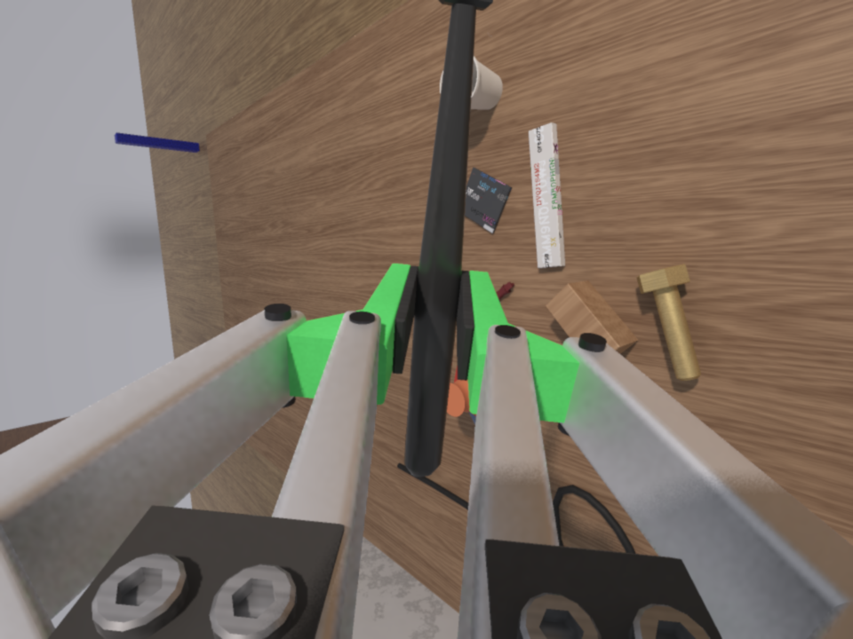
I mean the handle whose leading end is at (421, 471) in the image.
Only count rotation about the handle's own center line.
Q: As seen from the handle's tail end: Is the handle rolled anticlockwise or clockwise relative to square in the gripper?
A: anticlockwise
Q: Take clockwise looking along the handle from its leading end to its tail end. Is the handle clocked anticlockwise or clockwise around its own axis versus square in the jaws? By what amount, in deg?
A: 17° clockwise
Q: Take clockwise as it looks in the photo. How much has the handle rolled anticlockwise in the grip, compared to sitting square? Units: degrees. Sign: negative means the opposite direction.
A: 17
